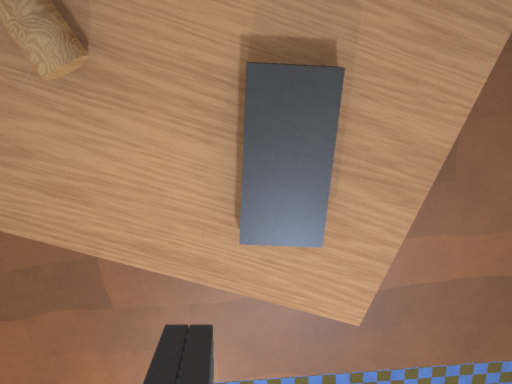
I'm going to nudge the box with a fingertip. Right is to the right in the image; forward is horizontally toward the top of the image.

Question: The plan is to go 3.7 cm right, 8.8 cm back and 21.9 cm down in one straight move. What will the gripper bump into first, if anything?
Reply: The box
